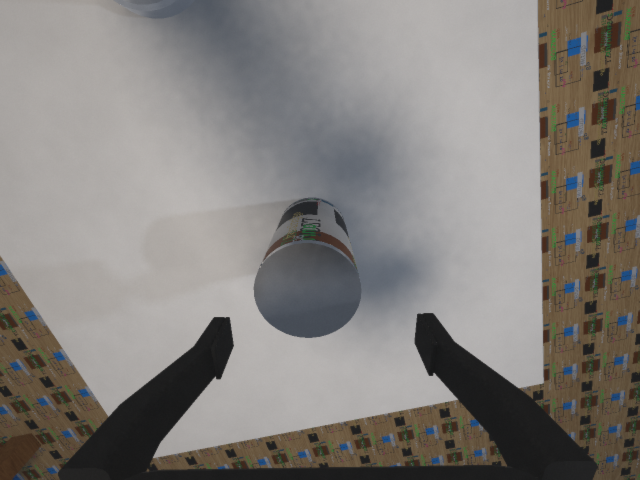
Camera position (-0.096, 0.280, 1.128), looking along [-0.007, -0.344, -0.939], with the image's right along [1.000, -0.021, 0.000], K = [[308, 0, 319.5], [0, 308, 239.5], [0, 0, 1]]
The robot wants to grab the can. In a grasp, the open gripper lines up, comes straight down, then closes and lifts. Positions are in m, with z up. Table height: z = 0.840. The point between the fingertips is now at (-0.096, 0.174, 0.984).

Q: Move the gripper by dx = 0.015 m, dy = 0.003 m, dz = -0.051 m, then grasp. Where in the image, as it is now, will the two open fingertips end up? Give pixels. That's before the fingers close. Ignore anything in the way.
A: (272, 283) and (416, 280)

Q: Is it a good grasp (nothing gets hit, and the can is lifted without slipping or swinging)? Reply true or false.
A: false

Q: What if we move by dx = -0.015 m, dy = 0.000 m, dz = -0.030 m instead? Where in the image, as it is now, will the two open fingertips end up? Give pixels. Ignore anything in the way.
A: (221, 302) and (378, 300)

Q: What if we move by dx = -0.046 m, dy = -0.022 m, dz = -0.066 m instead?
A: (199, 303) and (329, 300)

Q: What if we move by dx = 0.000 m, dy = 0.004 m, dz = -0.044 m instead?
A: (248, 287) and (397, 284)

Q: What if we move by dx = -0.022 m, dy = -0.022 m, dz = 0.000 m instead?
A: (199, 363) and (374, 360)

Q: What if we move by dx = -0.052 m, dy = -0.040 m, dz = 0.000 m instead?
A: (154, 387) and (323, 385)

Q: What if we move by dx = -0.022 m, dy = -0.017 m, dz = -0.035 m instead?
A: (216, 321) and (365, 318)

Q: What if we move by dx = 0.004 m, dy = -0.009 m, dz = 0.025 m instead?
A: (229, 378) and (436, 374)

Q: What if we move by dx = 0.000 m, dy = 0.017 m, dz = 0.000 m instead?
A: (228, 305) and (418, 302)
